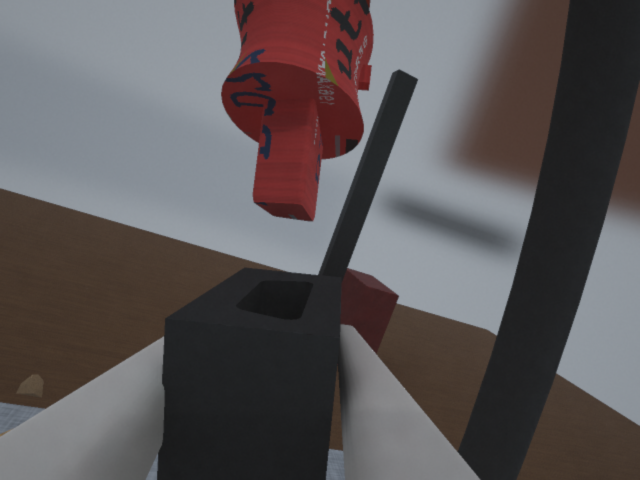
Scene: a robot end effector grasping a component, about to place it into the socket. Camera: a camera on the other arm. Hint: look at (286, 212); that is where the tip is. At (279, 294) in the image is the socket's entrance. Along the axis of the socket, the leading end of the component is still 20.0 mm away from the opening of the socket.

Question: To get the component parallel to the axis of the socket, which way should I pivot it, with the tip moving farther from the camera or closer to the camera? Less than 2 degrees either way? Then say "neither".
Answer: farther
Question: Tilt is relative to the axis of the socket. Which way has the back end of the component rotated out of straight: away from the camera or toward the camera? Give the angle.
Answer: Away from the camera, 8.8°
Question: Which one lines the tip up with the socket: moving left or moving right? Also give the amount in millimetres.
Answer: 0.1 mm left
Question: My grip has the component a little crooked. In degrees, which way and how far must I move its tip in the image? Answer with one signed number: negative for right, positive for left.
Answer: -2.1°
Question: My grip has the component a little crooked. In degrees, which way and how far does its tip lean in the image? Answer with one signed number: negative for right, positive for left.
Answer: 2.1°
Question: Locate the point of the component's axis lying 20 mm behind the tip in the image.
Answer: (296, 130)
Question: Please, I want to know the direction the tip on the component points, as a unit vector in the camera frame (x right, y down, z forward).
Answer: [-0.11, 0.99, -0.06]
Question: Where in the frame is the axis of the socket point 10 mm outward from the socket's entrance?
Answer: (282, 254)
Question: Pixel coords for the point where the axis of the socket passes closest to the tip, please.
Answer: (285, 212)
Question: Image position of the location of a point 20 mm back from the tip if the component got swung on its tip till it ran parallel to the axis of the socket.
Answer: (293, 126)
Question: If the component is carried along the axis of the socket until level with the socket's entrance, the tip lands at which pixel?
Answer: (279, 294)
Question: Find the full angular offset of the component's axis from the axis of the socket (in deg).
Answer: 9.0
